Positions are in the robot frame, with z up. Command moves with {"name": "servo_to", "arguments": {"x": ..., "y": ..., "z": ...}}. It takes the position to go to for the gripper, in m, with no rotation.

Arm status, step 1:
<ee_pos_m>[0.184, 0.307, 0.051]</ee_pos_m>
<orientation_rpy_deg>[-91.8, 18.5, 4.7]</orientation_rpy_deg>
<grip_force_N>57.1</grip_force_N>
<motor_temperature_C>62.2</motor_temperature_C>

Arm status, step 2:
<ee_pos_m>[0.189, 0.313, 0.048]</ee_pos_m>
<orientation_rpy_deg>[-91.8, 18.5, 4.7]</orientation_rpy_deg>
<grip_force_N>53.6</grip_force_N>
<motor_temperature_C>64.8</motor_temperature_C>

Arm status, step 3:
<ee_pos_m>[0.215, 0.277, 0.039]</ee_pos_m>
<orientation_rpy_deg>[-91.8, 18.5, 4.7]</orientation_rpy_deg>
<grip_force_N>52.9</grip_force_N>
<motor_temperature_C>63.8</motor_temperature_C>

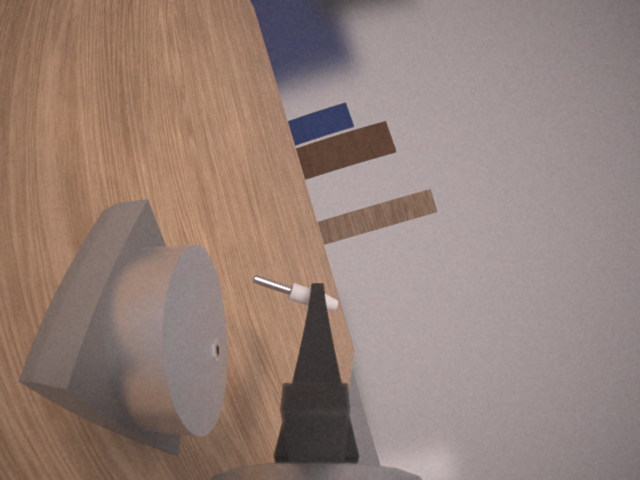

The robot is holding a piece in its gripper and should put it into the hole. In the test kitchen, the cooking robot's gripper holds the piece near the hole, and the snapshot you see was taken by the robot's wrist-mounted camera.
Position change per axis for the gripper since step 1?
[0.031, -0.030, -0.012]
